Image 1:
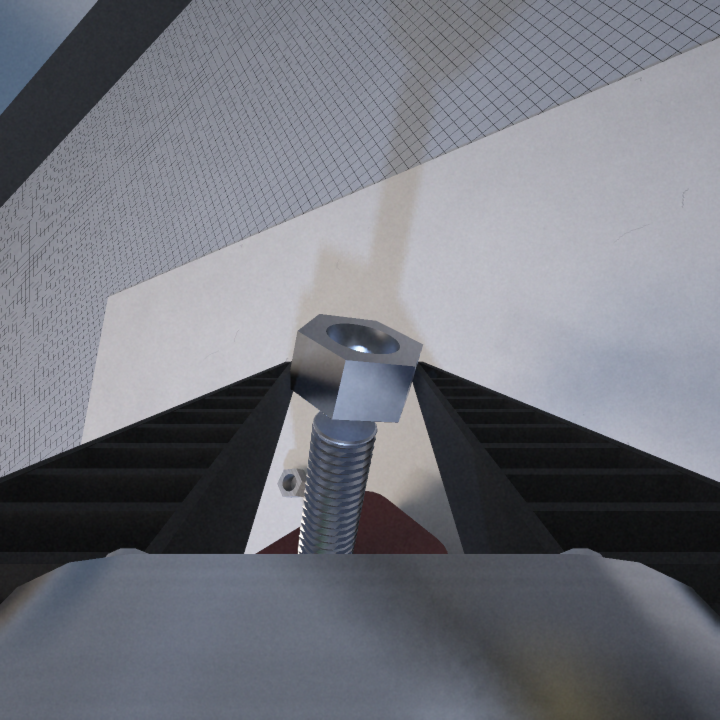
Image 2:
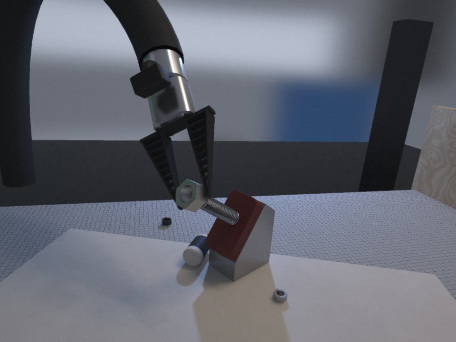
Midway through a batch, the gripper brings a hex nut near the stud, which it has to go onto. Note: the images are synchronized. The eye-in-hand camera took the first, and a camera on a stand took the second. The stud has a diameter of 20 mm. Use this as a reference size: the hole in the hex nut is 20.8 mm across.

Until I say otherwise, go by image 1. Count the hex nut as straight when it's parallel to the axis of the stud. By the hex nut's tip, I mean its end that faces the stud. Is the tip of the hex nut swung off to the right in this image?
No.

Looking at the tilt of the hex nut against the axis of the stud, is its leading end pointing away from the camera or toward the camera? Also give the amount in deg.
Toward, 5°

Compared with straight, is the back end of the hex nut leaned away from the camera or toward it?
Away from the camera
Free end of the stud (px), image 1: (345, 422)
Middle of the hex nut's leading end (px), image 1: (350, 391)
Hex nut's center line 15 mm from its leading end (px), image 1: (361, 344)
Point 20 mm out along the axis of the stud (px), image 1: (354, 364)
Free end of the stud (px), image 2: (201, 200)
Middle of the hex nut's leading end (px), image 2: (195, 197)
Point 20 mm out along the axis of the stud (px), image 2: (190, 194)
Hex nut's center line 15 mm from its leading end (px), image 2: (187, 194)
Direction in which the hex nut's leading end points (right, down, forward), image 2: [0.60, 0.30, 0.75]
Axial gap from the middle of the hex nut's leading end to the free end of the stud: 11 mm
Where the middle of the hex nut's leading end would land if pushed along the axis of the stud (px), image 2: (201, 200)
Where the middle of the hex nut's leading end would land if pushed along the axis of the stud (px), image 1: (345, 422)

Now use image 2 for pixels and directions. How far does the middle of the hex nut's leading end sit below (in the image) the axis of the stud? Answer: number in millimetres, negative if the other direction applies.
0

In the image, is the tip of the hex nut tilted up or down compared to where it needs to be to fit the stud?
up

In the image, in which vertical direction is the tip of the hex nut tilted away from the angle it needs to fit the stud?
Up
